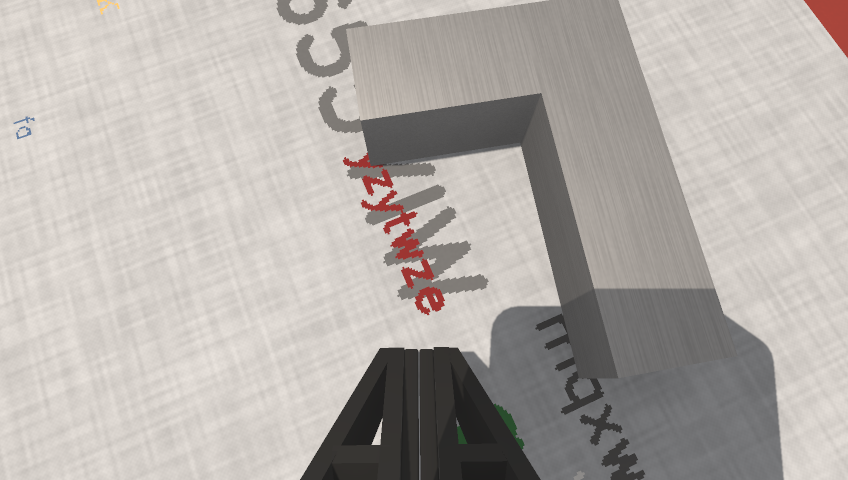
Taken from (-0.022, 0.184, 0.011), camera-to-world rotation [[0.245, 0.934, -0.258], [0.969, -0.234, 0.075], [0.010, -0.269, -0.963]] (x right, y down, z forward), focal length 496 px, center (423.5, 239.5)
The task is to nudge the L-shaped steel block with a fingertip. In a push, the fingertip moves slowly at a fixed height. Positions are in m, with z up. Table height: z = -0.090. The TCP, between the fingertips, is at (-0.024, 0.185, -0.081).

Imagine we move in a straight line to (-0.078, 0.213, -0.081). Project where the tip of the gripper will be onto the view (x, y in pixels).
(487, 75)

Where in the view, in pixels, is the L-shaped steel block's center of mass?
(544, 152)

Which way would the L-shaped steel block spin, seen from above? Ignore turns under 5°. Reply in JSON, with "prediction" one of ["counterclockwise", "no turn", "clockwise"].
{"prediction": "clockwise"}

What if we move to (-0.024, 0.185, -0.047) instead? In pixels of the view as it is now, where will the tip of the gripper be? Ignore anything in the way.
(418, 357)

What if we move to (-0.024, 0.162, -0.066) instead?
(266, 402)

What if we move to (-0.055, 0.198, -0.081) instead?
(445, 195)
